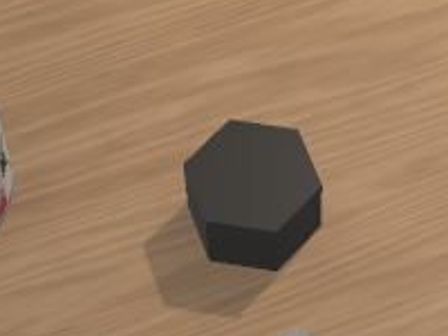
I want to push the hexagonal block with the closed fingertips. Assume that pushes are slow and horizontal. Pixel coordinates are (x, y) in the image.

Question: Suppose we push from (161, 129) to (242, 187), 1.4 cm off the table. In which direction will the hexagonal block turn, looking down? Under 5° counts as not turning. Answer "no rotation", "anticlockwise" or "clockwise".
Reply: no rotation
